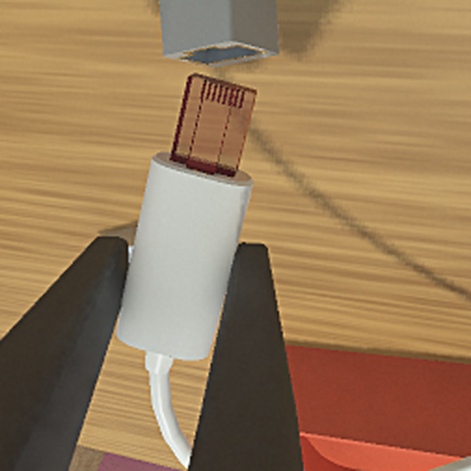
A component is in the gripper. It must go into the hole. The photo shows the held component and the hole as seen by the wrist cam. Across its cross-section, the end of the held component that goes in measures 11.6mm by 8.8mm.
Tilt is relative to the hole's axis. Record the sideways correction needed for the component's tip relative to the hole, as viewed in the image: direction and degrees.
Left, 17°

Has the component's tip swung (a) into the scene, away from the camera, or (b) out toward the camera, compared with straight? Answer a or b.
b

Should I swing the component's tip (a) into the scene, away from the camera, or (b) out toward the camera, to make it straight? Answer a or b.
a
